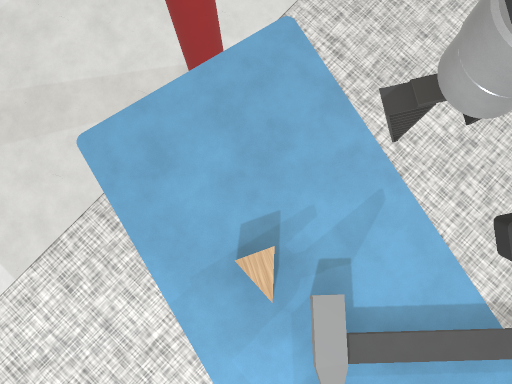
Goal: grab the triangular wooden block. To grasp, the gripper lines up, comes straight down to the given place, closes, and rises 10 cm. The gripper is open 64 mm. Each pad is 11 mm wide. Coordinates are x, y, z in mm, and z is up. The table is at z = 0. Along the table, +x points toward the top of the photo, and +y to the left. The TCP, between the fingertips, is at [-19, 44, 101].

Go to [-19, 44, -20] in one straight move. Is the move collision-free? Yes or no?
No
